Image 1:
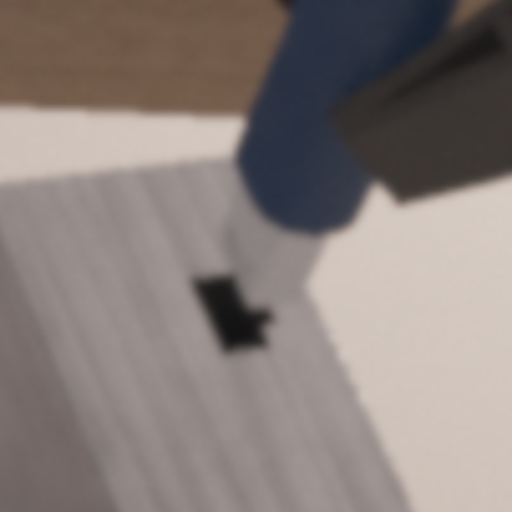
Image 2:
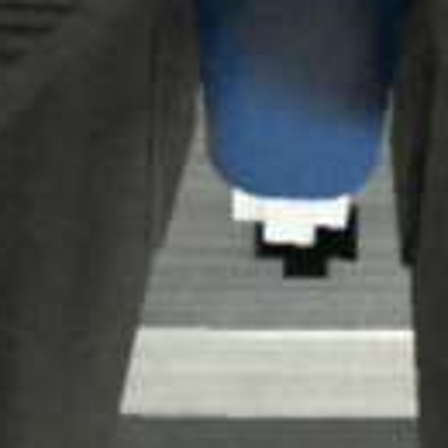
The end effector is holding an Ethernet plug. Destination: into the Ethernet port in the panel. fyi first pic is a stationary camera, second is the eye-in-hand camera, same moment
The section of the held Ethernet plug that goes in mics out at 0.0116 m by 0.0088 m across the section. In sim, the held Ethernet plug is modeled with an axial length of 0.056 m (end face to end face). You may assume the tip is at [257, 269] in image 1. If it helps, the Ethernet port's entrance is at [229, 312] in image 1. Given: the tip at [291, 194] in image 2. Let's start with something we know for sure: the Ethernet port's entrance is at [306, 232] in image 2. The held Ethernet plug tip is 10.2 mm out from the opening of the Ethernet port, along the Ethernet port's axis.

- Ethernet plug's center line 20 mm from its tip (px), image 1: [308, 155]
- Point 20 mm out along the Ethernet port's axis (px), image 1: [277, 208]
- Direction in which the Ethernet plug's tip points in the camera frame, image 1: [-0.30, 0.60, 0.74]
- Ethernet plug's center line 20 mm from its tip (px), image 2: [295, 113]
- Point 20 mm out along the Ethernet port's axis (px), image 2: [303, 156]
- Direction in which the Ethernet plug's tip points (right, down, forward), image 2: [-0.08, 0.42, 0.90]
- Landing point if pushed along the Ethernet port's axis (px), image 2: [293, 231]
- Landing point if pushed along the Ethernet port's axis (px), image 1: [232, 322]
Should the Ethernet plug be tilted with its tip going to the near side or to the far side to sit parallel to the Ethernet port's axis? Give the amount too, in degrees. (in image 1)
Far side, 3°
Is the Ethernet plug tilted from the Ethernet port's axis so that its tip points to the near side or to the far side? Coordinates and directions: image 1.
Near side
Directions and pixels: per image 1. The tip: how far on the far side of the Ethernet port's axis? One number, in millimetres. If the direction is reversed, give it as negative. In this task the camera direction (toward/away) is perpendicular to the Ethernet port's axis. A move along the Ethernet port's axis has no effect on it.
-1.2
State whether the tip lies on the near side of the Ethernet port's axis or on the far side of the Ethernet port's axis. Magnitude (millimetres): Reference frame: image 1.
Near side, 1.2 mm
